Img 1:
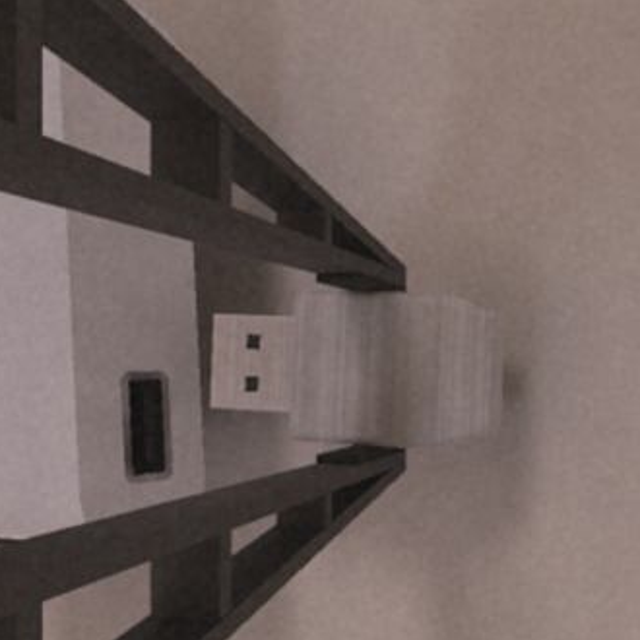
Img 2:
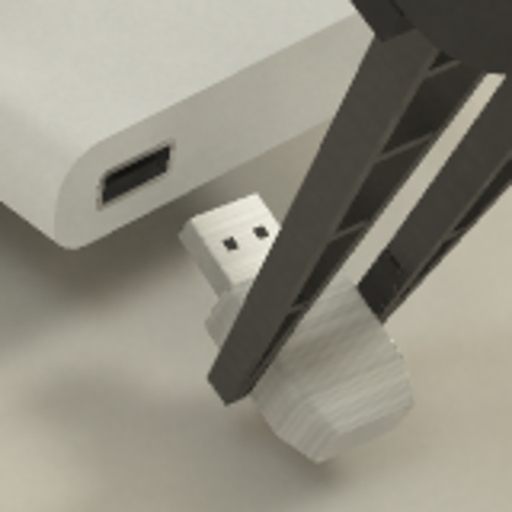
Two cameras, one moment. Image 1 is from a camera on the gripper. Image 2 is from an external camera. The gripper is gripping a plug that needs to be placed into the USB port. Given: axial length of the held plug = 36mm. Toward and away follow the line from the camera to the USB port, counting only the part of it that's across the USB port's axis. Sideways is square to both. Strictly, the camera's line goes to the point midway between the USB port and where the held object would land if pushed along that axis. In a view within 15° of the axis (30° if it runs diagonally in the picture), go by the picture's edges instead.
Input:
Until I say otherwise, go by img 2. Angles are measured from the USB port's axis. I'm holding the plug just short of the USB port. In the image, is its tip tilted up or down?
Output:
Up

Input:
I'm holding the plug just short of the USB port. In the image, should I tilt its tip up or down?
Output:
Down

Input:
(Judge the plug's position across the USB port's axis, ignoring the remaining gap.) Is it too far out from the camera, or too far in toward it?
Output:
Too far out from the camera, 9.1 mm.

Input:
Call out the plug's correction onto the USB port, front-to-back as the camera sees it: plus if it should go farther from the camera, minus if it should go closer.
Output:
-9.1 mm

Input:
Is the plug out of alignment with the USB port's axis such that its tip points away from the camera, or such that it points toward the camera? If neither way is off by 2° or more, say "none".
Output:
toward

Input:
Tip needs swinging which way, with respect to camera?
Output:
Away from the camera.

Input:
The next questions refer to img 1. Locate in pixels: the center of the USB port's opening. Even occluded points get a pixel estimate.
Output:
[147, 426]

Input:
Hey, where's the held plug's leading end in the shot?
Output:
[220, 361]

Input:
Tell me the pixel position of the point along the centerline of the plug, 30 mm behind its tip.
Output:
[445, 371]

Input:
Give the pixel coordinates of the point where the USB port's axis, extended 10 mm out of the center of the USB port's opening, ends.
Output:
[198, 424]

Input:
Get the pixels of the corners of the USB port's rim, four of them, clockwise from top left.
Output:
[127, 379], [161, 378], [166, 472], [132, 476]

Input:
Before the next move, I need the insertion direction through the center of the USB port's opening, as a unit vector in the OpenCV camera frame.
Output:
[-0.86, 0.06, 0.51]

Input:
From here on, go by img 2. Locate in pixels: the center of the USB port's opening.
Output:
[136, 174]

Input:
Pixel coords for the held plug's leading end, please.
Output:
[216, 213]

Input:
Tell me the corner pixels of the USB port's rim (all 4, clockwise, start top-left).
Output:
[104, 177], [170, 143], [166, 171], [101, 205]

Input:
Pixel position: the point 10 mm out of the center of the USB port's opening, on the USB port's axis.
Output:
[188, 212]

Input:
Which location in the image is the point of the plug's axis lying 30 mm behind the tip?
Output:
[338, 393]

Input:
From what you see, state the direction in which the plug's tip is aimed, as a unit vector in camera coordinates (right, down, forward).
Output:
[-0.51, -0.79, 0.34]

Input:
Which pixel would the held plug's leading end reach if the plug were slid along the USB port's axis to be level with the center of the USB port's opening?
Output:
[173, 182]

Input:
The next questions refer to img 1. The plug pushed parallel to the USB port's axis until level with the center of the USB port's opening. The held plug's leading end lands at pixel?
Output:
[178, 365]
